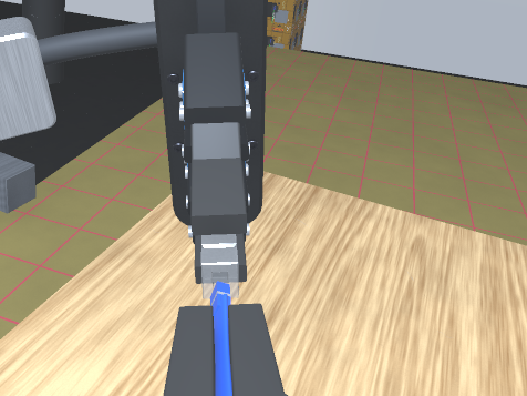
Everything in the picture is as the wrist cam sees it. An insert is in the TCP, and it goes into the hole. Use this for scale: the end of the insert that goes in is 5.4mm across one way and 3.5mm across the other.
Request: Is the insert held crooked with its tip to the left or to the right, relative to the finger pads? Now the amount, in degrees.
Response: 0°

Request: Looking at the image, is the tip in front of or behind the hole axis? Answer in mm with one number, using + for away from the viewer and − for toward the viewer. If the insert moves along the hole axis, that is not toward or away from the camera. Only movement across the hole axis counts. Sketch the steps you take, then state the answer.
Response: Tip at (219, 290), hole at (220, 281)
Gap along the axis ≈ 7.6 mm
Pushed straight in, it lands at (219, 271)
Its miss has a component of 10.6 px toward the viewer
Scale that way ≈ 3.02 px/mm
Offset = 10.6 / 3.02 = 3.5 mm
So: -3.5

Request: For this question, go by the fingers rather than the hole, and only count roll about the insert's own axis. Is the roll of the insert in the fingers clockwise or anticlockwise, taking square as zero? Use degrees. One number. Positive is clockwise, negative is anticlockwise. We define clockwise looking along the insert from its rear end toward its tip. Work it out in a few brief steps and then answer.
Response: Across its tip, its midline runs from (213, 288) to (226, 292)
Square in the fingers, that would run from (213, 290) to (226, 290)
So it's rolled about 21° clockwise
So: 21

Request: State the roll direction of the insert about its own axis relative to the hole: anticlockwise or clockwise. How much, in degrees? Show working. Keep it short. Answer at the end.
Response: Across its tip, its midline runs from (213, 288) to (226, 292)
Matched to the hole, that would run from (213, 290) to (226, 290)
So it's rolled about 21° clockwise
So: 21° clockwise

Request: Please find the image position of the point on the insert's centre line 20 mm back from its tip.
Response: (222, 351)

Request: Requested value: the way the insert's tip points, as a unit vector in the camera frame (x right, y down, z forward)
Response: [-0.02, -0.36, 0.93]

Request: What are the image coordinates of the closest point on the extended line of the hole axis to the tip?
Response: (221, 301)

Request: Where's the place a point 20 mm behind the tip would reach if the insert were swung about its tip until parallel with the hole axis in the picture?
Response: (222, 351)
